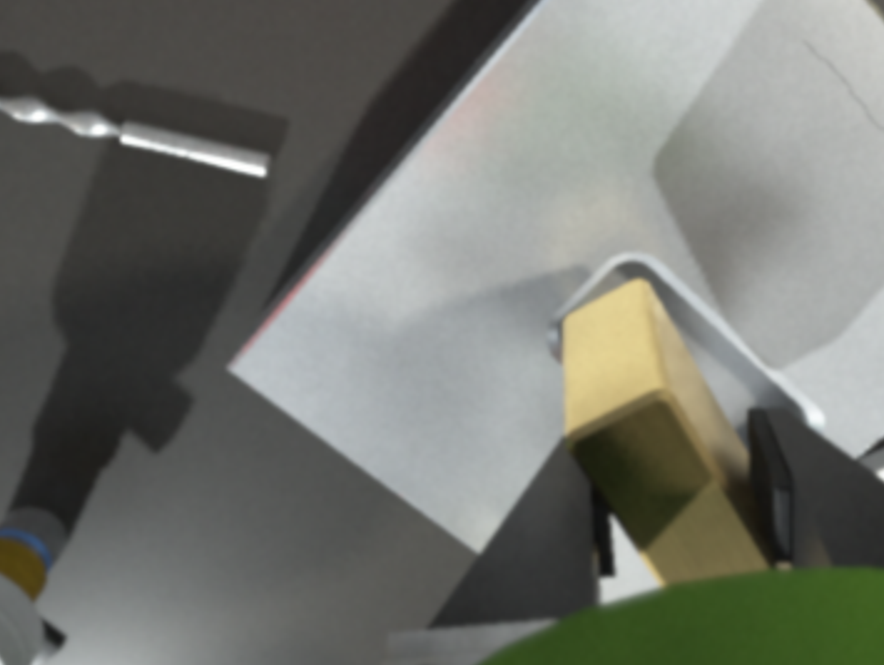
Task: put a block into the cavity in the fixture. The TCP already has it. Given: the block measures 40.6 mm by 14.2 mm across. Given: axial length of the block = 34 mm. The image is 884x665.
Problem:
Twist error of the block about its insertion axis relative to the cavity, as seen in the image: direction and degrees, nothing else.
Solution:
clockwise 16°

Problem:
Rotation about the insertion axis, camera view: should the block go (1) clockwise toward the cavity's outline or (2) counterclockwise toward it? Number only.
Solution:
2

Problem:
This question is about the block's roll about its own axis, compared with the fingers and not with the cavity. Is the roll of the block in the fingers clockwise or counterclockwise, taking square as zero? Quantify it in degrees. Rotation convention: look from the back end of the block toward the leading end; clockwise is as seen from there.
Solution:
24° counterclockwise

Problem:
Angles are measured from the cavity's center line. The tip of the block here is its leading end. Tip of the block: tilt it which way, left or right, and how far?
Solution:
2° to the left

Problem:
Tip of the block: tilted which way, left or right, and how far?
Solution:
2° to the right

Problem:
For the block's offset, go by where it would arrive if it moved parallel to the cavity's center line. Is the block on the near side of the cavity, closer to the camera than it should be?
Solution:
Yes

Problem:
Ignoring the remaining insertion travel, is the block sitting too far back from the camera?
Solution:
No.

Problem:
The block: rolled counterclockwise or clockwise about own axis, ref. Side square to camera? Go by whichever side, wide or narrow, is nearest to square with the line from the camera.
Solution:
counterclockwise

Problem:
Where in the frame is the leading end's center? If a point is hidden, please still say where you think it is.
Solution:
(664, 401)

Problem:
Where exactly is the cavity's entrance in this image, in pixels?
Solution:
(688, 384)

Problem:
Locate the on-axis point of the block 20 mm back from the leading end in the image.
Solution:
(679, 473)

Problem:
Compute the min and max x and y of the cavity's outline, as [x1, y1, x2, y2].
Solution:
[546, 252, 823, 500]

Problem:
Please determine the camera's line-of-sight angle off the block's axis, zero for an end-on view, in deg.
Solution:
30

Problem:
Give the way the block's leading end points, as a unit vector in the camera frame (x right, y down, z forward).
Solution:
[0.03, -0.48, 0.88]

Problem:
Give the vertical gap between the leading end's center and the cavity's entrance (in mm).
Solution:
10.5

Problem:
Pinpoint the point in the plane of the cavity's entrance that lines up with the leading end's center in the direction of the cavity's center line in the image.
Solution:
(655, 371)
